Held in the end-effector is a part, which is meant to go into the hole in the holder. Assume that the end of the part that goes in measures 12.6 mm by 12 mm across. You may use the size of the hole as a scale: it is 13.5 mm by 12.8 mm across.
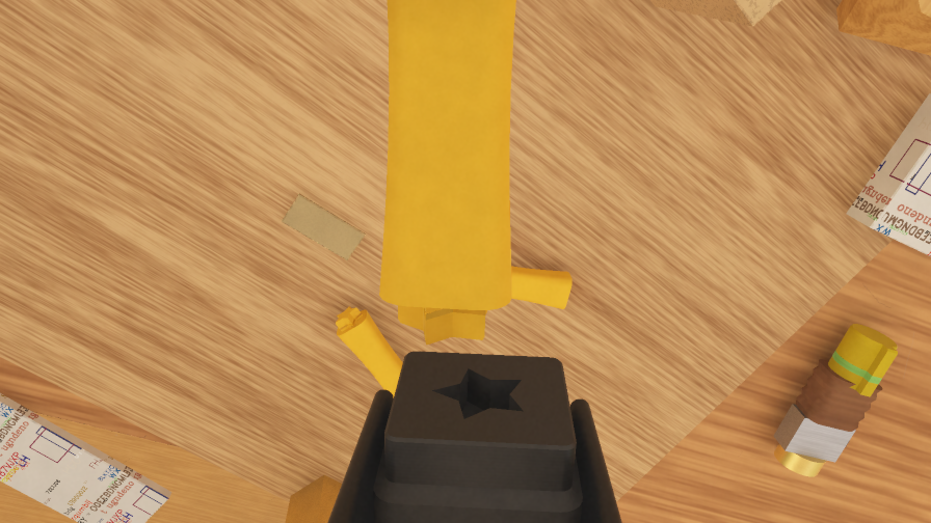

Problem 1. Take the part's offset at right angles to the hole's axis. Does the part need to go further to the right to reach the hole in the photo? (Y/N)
Y
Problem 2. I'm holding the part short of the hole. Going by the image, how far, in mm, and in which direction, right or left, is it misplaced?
5.2 mm, left
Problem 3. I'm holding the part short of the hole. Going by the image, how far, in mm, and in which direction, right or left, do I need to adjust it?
5.2 mm, right
